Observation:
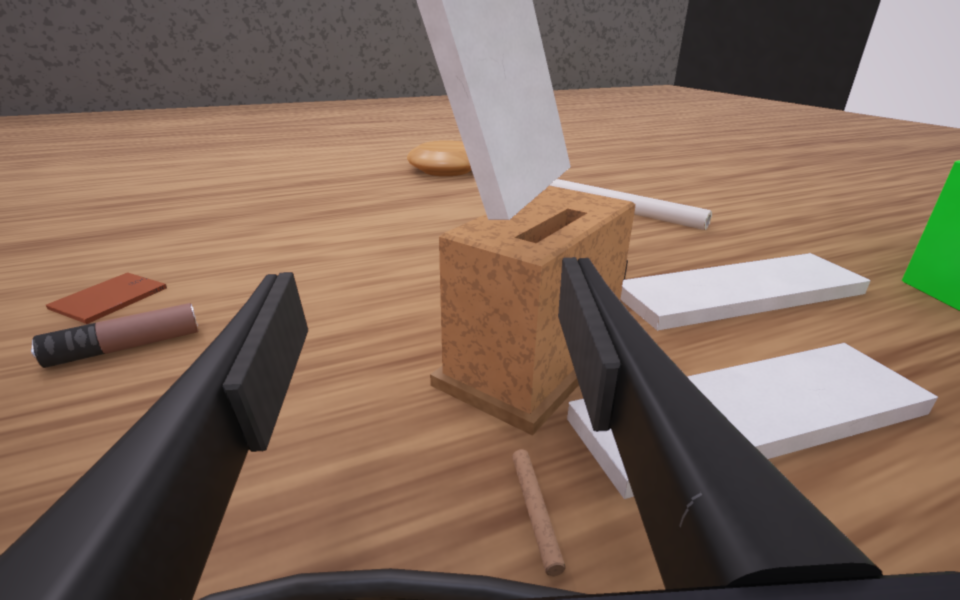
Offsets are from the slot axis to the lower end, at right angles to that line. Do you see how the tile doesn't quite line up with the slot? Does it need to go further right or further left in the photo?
It needs to go further right.
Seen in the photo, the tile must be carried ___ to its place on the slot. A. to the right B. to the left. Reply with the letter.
A
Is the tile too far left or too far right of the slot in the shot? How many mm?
Left, 6.0 mm
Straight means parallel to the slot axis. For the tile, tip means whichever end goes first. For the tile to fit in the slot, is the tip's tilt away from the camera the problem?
Yes
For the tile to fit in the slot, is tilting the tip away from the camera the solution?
No
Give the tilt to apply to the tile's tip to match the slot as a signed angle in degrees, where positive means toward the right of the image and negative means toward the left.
-18°
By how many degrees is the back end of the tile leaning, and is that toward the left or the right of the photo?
18°, toward the left.
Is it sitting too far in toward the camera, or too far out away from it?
Too far in toward the camera
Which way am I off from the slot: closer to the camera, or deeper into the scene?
Closer to the camera.
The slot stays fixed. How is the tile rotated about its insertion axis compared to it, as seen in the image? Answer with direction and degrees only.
clockwise 2 degrees
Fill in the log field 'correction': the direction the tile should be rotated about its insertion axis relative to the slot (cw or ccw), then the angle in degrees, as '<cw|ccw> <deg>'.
ccw 2
